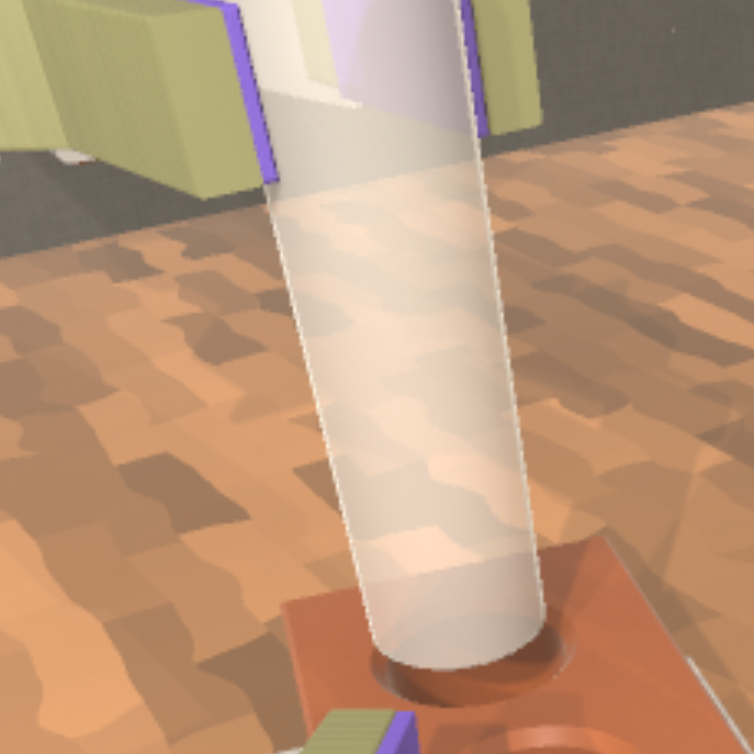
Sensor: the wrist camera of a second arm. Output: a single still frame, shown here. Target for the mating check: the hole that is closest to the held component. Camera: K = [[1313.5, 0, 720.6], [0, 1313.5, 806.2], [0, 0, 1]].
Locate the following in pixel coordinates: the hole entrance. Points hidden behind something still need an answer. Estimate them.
[474, 647]
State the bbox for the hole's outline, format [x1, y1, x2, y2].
[383, 601, 563, 699]
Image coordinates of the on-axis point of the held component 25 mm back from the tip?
[430, 470]
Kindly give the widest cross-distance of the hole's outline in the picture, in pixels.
182 px
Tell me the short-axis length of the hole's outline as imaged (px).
95 px
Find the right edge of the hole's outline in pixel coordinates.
[563, 633]
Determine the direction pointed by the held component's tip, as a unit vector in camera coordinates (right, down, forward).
[0.04, 0.77, 0.63]
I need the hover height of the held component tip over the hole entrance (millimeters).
4.0 mm
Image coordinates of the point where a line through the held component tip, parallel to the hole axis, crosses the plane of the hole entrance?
[464, 650]
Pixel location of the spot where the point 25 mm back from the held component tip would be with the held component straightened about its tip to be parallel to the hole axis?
[430, 470]
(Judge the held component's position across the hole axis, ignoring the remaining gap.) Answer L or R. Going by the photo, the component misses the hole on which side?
L
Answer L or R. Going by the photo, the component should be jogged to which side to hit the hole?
R
